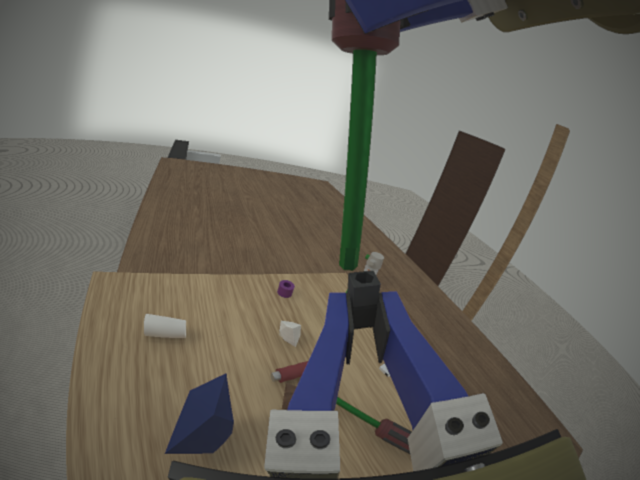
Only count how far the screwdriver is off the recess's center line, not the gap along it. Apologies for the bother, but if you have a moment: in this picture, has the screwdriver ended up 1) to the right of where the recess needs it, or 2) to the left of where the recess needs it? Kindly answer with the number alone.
2
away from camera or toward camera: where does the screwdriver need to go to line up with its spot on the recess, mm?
toward camera, 4.0 mm
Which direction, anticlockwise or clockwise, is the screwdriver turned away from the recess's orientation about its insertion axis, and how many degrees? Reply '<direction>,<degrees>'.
clockwise,13
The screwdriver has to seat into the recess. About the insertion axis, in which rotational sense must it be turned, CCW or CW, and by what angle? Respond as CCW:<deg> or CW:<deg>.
CCW:13
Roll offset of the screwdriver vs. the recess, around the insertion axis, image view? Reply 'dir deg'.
cw 13
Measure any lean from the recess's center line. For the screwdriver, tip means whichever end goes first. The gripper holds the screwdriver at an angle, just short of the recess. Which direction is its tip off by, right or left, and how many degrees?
Left, 2 degrees
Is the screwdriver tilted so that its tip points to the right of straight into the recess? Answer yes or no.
no
